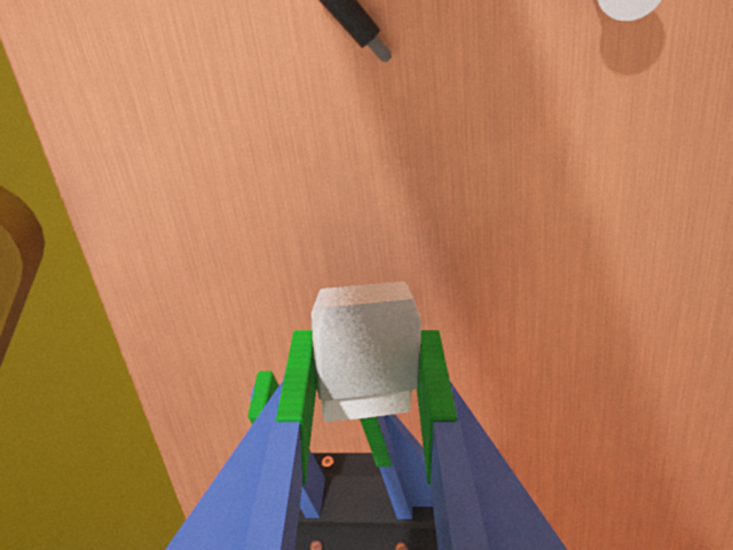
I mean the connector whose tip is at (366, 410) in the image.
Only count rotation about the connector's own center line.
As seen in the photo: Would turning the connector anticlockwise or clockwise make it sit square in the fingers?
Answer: clockwise
